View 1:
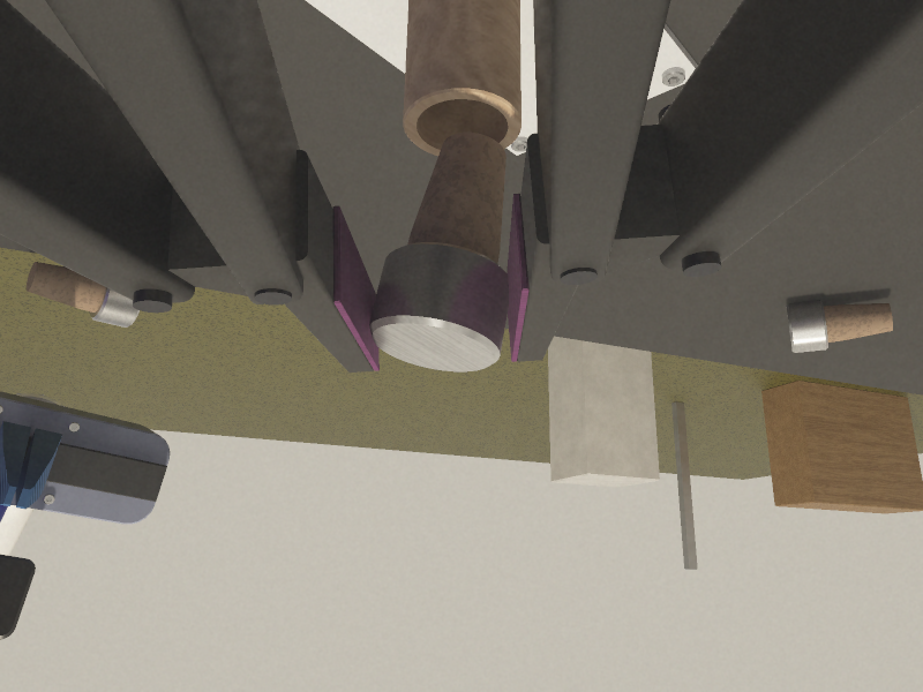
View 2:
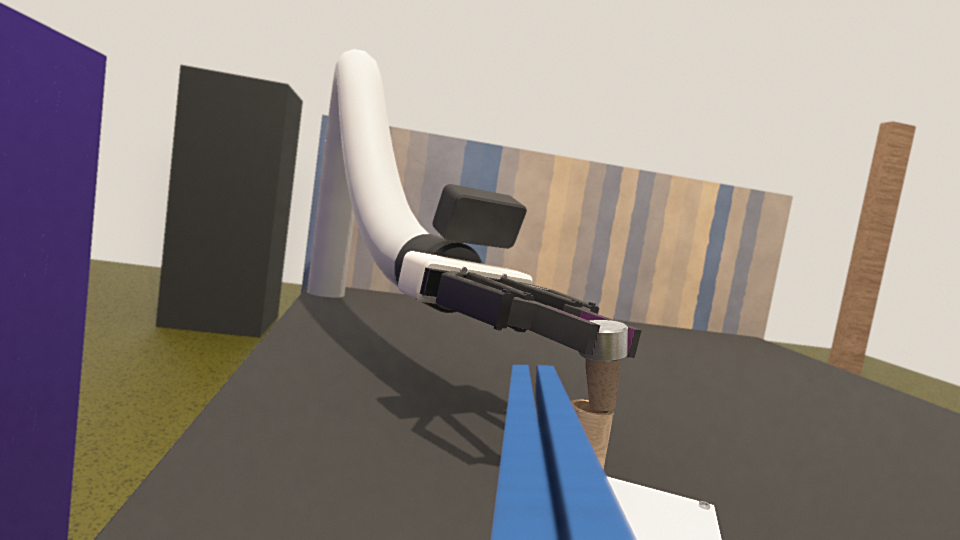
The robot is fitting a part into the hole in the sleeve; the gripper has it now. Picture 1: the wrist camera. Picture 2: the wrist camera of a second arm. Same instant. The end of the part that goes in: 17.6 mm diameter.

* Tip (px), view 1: (474, 153)
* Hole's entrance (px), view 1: (462, 128)
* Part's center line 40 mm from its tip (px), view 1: (436, 331)
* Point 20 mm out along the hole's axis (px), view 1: (460, 218)
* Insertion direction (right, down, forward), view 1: [0.02, -0.95, 0.31]
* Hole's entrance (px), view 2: (591, 407)
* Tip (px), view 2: (602, 406)
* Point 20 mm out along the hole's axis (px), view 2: (597, 370)
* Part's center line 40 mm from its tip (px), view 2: (603, 331)
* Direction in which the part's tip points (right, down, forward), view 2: [0.02, 0.99, 0.15]
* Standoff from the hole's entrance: 2.4 mm
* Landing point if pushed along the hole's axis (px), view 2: (601, 410)
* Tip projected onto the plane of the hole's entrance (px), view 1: (474, 143)

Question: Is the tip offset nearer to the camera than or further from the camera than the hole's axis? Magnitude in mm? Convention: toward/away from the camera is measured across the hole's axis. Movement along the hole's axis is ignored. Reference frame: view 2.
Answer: Nearer, 1.7 mm

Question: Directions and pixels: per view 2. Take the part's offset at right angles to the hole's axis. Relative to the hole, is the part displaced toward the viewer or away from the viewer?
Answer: Toward the viewer

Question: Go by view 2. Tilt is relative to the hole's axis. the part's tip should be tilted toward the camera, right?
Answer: yes

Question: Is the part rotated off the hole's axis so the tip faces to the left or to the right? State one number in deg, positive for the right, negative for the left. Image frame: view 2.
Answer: 9

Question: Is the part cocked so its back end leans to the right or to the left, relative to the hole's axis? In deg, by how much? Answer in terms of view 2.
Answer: Left, 9 degrees

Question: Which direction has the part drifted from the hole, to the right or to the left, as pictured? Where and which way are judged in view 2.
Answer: It has drifted to the right.
